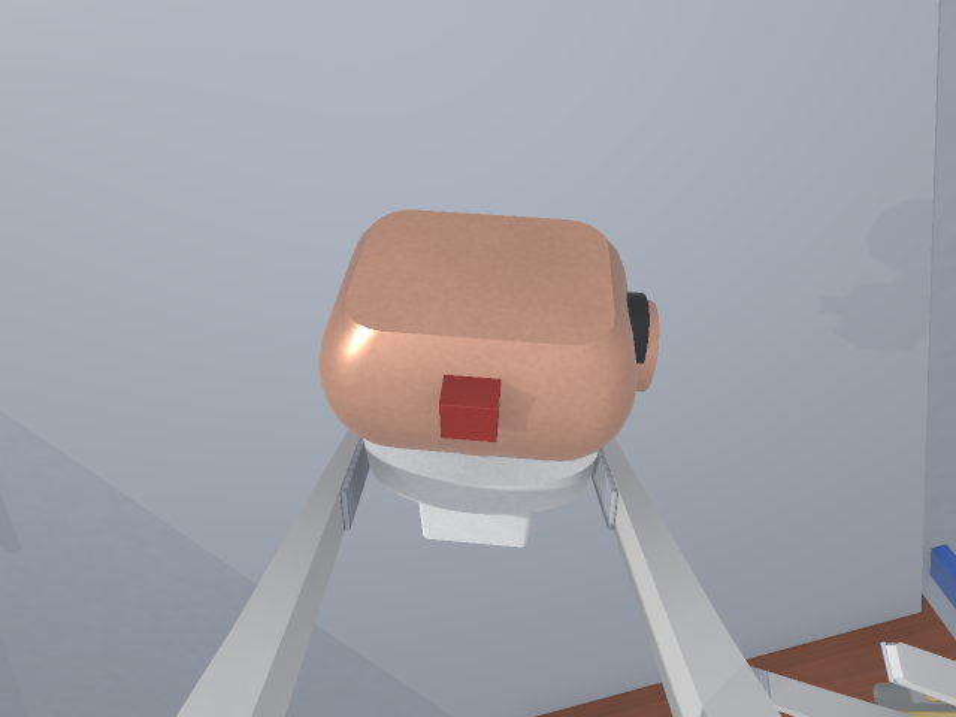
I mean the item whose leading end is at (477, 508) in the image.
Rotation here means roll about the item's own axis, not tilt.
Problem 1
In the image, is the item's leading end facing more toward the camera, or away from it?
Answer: Away
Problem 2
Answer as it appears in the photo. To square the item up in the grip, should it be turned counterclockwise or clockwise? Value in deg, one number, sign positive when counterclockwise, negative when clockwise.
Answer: 5
